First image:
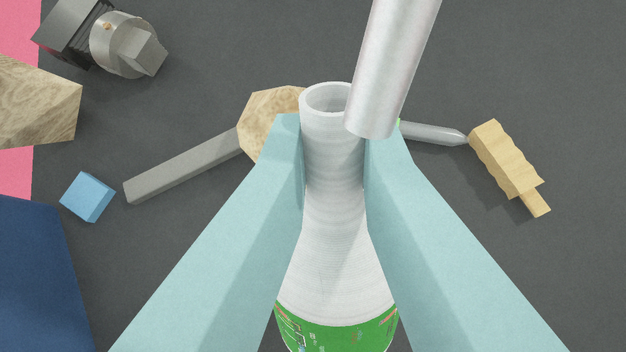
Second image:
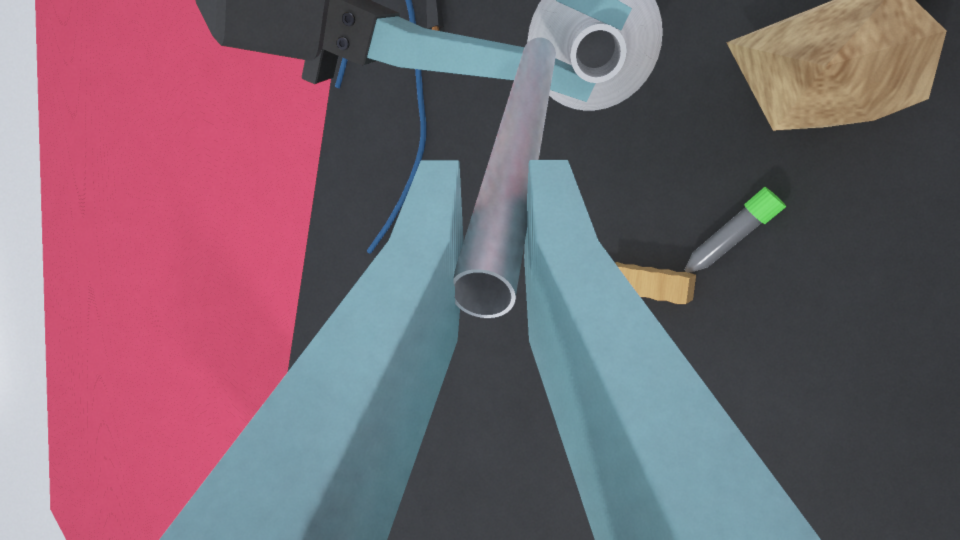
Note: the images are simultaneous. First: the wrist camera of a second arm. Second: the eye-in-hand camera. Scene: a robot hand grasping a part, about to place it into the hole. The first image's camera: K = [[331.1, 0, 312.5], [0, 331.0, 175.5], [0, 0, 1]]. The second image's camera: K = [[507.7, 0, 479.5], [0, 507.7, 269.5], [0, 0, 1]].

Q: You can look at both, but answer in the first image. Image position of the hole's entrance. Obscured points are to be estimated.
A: (333, 97)
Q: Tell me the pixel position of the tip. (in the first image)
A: (367, 125)
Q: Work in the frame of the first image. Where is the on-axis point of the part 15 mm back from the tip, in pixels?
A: (390, 51)
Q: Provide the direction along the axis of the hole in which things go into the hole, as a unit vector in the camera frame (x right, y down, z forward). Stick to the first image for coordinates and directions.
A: [0.05, 0.74, 0.67]
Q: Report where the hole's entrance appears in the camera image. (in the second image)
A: (598, 54)
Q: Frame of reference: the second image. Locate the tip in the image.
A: (539, 54)
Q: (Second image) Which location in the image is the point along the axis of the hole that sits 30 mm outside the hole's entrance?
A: (601, 62)
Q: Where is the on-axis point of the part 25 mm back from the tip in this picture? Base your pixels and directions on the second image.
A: (532, 84)
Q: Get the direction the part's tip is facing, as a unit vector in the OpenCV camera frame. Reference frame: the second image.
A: [0.17, -0.65, 0.74]
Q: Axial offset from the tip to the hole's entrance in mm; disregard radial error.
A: 3.0 mm
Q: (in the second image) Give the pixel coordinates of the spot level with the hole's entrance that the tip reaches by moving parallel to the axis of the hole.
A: (539, 54)
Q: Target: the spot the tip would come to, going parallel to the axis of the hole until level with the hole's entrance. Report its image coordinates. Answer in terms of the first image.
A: (366, 137)
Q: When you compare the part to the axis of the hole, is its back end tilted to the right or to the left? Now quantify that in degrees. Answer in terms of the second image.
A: 0°
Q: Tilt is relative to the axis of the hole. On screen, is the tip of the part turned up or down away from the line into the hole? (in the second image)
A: up
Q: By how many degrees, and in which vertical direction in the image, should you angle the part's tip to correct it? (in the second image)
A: 14° down
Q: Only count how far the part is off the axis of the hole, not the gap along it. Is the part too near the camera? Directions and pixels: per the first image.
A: Yes
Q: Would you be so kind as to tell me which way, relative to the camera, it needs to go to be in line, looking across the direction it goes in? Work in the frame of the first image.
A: Away from the camera
